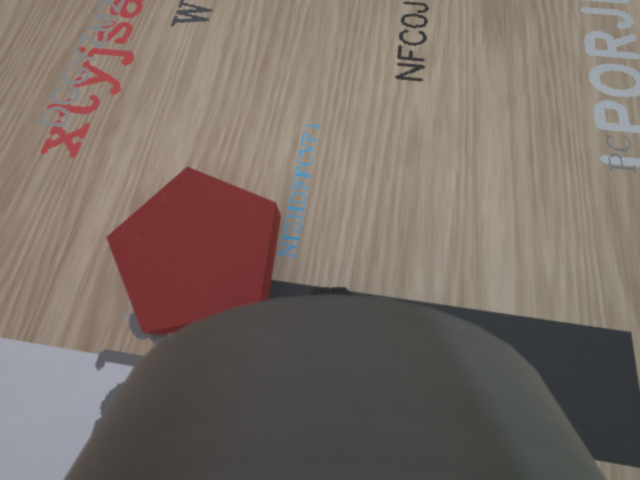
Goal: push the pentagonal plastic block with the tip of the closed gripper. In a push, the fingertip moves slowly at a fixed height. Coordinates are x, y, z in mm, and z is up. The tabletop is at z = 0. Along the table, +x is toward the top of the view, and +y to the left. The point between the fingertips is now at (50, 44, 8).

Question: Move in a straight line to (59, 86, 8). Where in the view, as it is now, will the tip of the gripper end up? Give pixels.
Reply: (208, 270)

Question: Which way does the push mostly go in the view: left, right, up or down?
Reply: left

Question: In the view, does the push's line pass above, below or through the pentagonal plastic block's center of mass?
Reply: Below it

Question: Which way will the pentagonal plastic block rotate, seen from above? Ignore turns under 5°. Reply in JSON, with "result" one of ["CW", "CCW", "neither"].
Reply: {"result": "CW"}

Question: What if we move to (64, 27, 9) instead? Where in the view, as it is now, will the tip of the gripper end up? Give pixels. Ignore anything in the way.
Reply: (380, 252)
